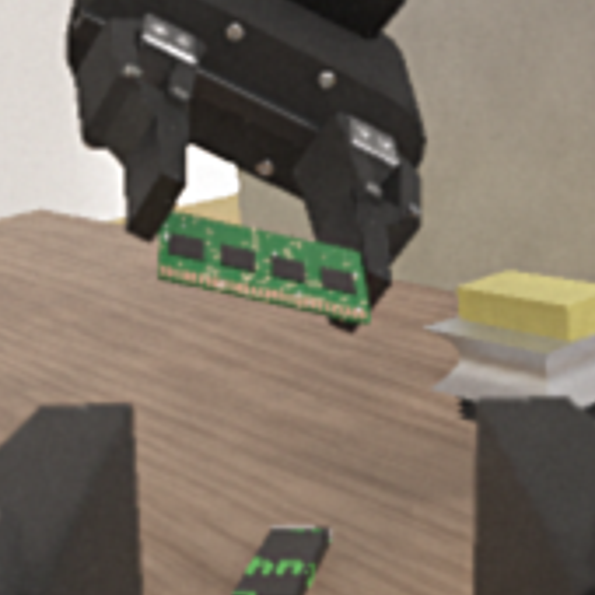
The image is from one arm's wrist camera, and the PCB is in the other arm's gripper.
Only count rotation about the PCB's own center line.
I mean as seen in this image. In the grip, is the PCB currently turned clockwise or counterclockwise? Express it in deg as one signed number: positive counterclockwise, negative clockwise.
13.9
